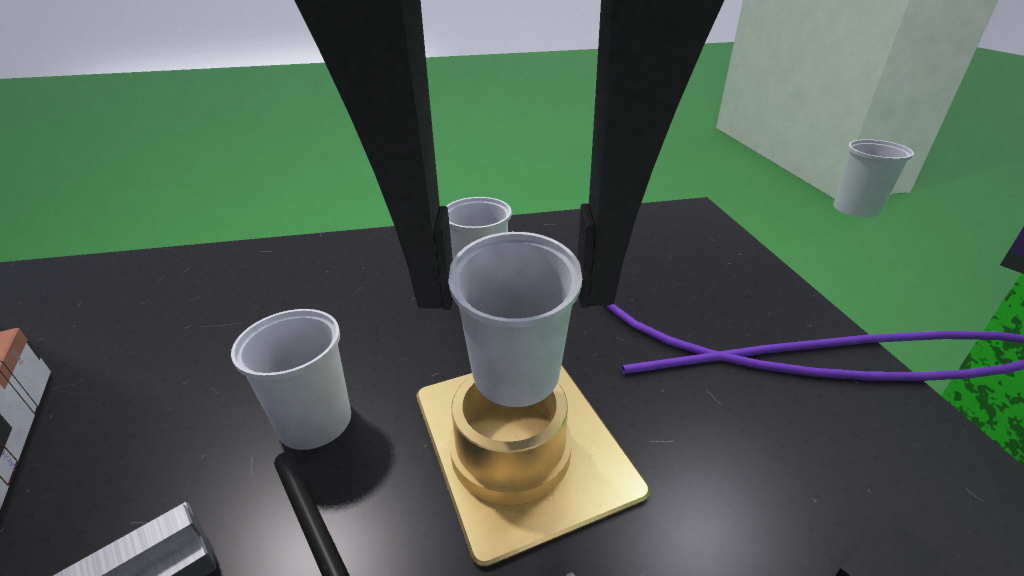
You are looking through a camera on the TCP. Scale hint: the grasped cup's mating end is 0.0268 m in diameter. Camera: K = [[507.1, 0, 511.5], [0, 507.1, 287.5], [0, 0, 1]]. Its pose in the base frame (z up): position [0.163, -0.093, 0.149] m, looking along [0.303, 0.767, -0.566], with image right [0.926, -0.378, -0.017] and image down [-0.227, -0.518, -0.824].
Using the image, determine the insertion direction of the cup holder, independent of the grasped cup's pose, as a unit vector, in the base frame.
[0.00, 0.00, -1.00]
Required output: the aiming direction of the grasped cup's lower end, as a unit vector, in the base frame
[0.05, 0.15, -0.99]
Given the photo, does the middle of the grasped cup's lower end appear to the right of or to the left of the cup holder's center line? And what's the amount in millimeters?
right, 2.3 mm
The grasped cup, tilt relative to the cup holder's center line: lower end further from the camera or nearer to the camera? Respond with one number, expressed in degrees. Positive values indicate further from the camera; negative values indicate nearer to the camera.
9
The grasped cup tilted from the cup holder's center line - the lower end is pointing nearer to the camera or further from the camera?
further
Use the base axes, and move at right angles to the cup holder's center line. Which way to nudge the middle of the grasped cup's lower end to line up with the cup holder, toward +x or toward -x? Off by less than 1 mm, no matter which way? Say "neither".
-x
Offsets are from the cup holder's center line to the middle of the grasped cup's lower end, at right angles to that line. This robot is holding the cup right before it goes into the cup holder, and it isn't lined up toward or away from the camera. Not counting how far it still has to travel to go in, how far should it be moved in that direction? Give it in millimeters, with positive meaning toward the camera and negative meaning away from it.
+0.7 mm
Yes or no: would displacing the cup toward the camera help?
Yes
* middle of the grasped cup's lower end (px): (516, 369)
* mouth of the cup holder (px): (509, 403)
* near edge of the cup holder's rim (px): (510, 441)
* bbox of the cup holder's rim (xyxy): [462, 370, 556, 441]
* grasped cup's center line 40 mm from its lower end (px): (515, 272)
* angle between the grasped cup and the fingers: 9 deg
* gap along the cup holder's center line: 13.9 mm
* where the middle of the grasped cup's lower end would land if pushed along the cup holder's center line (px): (516, 401)
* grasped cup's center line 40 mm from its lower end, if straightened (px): (514, 258)
